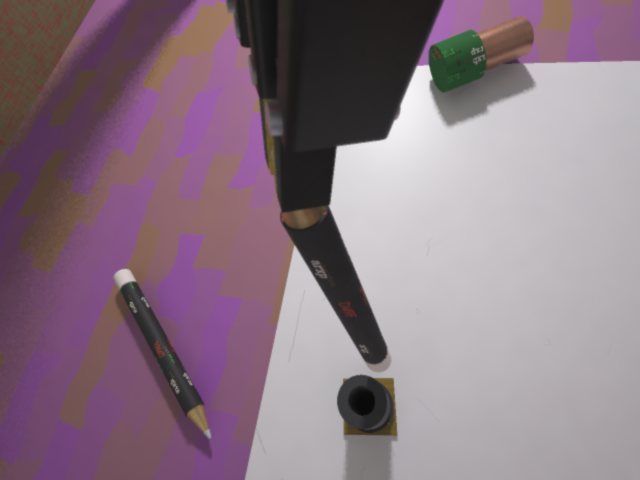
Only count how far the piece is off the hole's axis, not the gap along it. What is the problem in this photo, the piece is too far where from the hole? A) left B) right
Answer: B

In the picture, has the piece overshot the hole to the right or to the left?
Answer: It has overshot to the right.

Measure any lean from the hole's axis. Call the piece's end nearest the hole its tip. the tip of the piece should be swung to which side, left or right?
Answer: left

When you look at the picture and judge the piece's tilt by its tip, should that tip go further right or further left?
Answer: The tip should go further left.

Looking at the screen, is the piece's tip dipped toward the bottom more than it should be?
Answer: Yes

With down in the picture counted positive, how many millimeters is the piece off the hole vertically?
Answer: -19 mm

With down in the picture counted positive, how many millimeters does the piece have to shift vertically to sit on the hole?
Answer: 19 mm

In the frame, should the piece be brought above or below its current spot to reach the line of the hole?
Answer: Below
